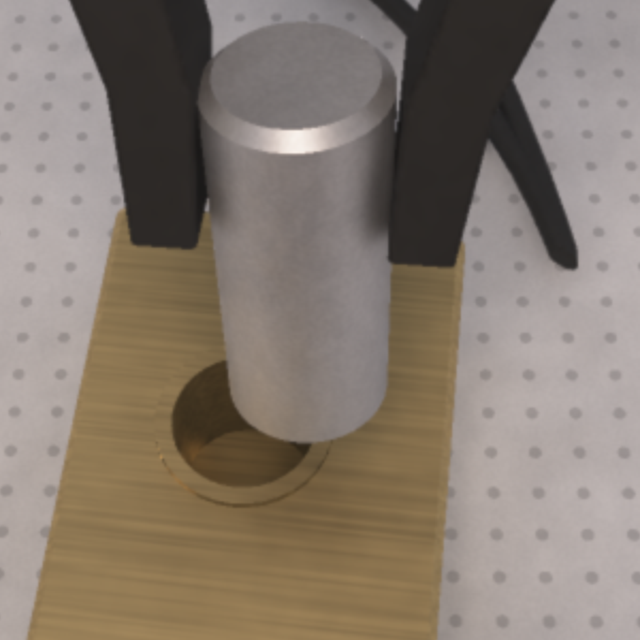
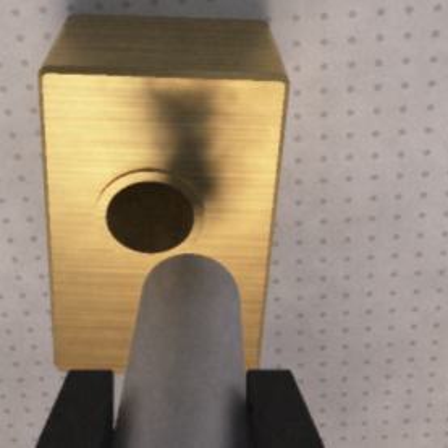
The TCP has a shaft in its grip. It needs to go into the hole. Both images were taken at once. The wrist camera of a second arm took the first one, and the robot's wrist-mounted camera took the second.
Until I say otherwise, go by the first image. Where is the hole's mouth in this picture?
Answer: (243, 421)
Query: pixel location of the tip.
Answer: (308, 387)
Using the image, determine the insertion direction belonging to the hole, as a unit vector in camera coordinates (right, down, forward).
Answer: [0.03, 0.43, 0.90]
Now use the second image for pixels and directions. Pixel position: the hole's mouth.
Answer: (149, 218)
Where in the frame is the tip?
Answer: (190, 294)
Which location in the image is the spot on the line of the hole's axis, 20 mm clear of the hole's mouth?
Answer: (145, 269)
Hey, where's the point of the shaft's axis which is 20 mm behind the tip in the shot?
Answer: (187, 349)
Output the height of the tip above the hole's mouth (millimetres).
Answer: 23.9 mm
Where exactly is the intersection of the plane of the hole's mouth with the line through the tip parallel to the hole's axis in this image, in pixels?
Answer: (190, 231)
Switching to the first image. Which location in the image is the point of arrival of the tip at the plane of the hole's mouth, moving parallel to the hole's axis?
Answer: (307, 448)
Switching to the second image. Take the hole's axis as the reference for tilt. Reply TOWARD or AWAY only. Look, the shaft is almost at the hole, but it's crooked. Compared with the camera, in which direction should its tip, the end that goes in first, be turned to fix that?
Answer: TOWARD
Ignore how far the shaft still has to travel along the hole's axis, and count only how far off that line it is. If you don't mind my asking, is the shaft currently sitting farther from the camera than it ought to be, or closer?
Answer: farther
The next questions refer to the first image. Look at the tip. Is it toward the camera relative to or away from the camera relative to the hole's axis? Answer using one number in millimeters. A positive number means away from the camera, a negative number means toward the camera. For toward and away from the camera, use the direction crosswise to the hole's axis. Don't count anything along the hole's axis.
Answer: -6.0
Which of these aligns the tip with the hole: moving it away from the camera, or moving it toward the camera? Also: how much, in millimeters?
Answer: Away, 6.0 mm
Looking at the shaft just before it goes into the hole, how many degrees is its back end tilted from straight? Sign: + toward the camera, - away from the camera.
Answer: -12°
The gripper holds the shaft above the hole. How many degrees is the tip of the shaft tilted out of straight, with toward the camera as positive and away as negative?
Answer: +12°
